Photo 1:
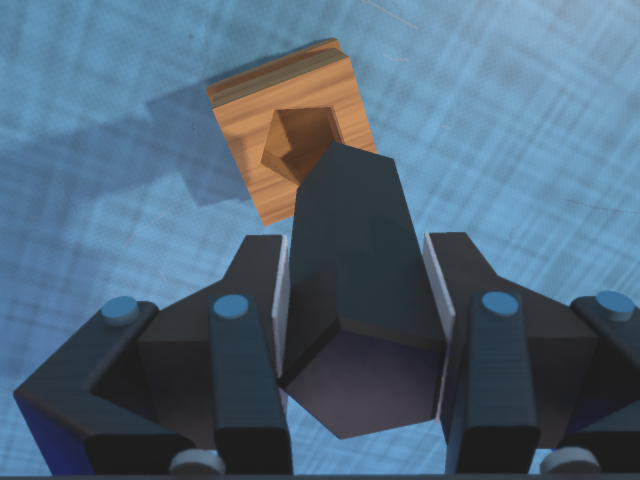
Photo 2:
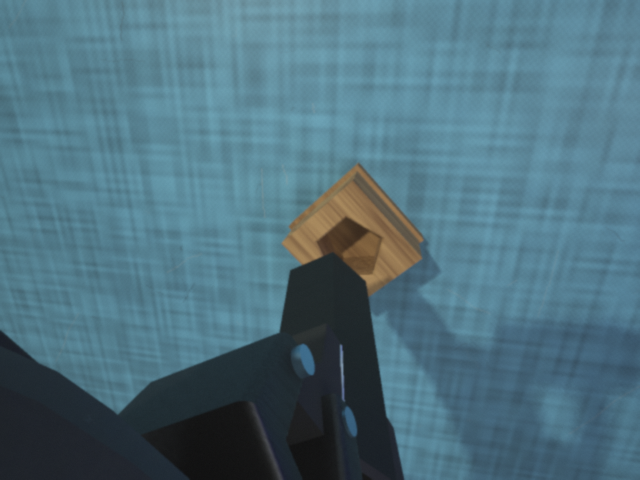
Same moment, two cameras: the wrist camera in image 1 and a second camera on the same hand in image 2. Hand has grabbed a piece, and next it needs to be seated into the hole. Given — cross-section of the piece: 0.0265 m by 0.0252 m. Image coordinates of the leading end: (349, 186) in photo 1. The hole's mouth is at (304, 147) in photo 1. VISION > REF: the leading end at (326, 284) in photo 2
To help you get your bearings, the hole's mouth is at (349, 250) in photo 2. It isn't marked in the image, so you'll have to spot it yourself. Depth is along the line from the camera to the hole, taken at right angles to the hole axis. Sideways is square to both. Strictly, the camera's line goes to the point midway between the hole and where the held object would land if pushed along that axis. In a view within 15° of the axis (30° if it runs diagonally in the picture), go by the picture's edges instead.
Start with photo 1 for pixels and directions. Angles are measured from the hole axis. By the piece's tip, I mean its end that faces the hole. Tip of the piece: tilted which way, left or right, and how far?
11° to the right
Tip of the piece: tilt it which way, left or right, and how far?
11° to the left
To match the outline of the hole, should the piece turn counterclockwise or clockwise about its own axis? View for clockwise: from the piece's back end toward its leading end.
Counterclockwise
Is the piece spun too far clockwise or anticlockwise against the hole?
clockwise
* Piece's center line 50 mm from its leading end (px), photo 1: (359, 306)
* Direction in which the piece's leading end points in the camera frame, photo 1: [0.01, -0.53, 0.85]
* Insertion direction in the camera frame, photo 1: [-0.17, -0.45, 0.88]
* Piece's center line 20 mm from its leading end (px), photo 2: (325, 321)
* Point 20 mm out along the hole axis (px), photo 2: (345, 268)
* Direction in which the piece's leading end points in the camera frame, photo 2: [0.02, -0.47, 0.88]
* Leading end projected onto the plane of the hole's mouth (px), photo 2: (340, 240)
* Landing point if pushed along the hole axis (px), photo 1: (321, 140)
